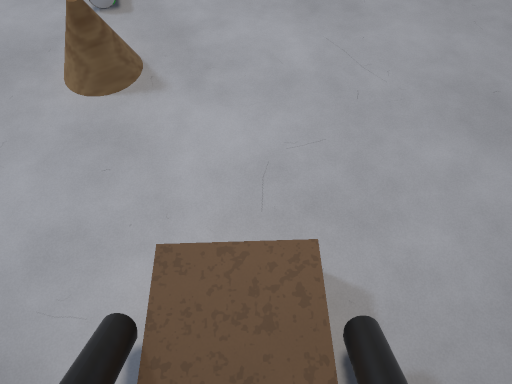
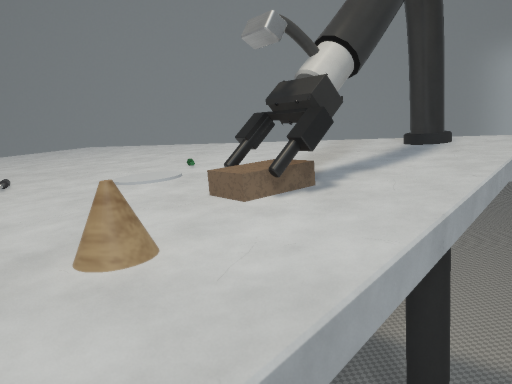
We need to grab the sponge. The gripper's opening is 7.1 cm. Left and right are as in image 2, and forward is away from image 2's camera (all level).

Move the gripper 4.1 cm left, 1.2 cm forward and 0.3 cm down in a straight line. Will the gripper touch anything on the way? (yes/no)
yes
